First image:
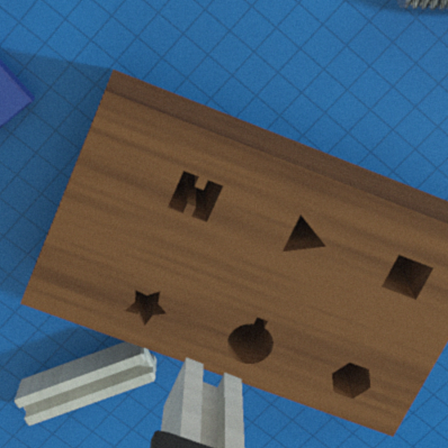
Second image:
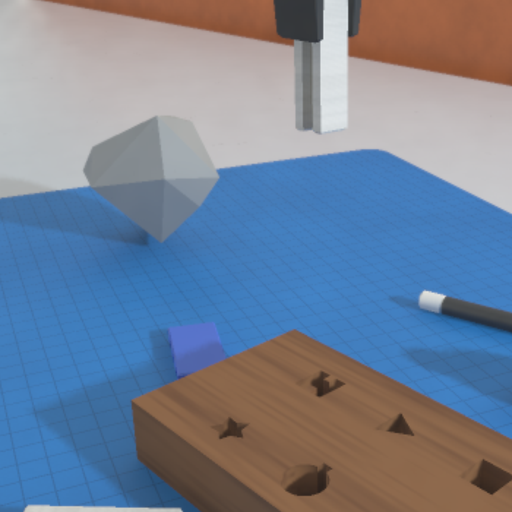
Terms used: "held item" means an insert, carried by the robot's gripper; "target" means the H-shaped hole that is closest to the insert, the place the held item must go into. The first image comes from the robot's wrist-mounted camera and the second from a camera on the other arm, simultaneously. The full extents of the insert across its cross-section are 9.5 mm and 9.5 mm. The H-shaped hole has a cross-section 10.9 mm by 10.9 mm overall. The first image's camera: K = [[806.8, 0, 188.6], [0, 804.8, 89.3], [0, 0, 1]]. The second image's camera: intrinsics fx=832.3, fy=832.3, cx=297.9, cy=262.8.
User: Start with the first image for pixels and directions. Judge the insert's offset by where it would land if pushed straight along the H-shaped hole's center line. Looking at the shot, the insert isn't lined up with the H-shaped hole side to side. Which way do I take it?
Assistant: Left
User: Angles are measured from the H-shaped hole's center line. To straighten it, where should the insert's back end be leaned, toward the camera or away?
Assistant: It should be leaned away from the camera.
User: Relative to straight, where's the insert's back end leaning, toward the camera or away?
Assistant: It's leaning toward the camera.
